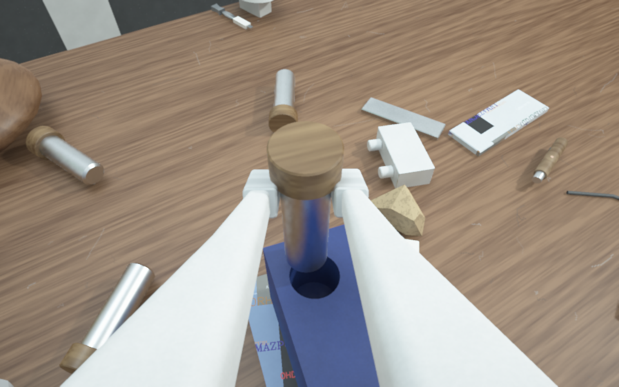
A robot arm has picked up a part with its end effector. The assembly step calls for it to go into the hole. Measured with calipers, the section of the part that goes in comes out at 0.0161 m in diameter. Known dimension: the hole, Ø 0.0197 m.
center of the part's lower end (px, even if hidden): (306, 255)
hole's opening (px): (314, 275)
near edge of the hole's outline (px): (314, 299)
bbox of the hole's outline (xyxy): [289, 253, 340, 299]
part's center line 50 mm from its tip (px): (305, 168)
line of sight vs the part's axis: 31°
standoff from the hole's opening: 4.8 mm
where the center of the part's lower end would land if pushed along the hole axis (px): (306, 262)
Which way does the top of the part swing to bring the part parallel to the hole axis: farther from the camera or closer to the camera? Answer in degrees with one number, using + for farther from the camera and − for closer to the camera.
0
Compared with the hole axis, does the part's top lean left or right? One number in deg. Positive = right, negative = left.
0
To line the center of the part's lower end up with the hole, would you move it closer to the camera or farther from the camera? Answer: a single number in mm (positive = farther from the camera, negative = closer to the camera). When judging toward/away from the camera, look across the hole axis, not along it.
-5.8
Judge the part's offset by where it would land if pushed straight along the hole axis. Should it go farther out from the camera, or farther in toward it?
Farther in toward the camera, 5.8 mm.
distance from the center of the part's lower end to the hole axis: 6.7 mm
